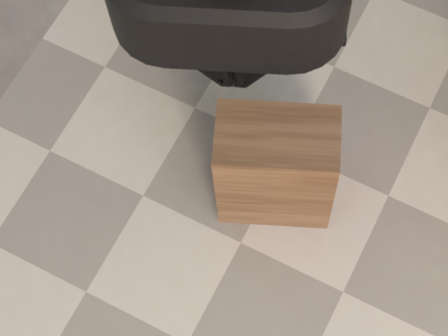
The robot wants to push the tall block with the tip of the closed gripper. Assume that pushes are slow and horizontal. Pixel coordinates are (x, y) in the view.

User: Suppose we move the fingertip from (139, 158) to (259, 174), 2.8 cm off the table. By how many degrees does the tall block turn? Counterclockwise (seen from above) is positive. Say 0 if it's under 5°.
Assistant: 0
